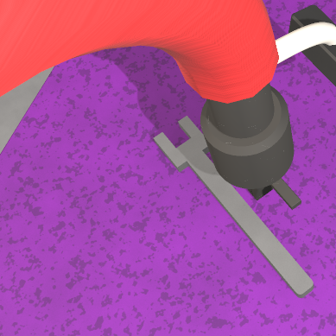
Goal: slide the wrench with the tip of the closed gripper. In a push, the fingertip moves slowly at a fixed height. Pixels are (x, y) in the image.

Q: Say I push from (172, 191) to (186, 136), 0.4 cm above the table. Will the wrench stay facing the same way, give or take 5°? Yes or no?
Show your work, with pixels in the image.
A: In the image, it goes mostly up.
The center of mass is at (229, 199).
The push's line passes left of the center of mass.
Pushing up, left of the center of mass, turns it clockwise.
Answer: No
